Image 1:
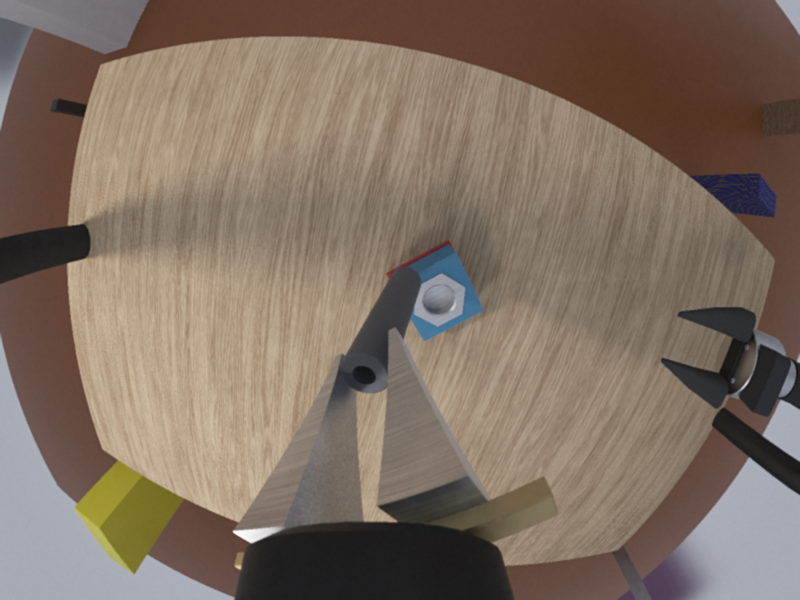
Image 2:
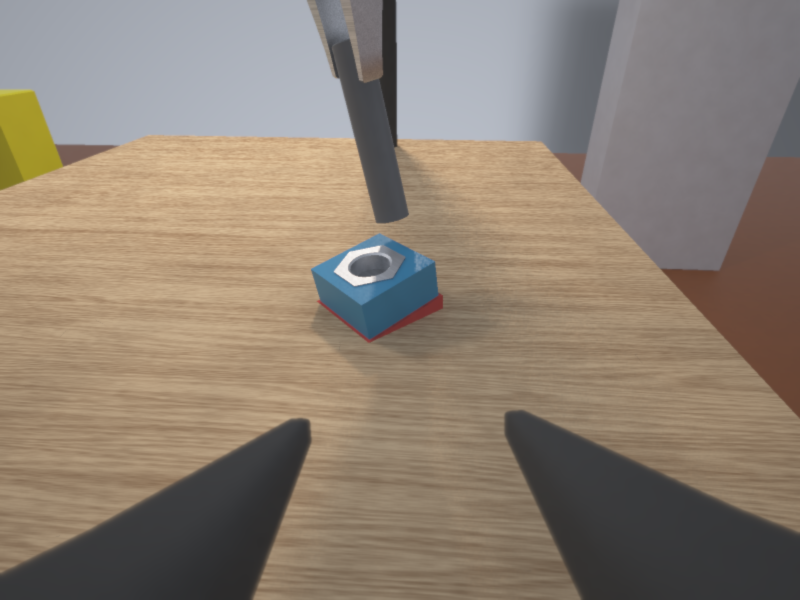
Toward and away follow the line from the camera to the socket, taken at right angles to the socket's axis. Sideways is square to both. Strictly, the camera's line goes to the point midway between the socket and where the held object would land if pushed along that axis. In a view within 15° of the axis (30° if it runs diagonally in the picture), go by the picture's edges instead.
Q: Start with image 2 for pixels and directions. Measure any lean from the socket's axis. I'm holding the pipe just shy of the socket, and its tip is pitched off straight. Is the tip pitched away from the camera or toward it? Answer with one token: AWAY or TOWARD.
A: TOWARD

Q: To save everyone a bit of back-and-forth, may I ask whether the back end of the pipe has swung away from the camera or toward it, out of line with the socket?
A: Away

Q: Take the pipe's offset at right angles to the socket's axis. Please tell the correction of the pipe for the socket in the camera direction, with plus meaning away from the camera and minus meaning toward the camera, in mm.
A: -31.8 mm

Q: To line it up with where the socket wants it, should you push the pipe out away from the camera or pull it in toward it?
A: Pull in

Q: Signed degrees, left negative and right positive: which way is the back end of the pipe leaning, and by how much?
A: -3.8°

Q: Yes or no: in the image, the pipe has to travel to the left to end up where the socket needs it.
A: Yes
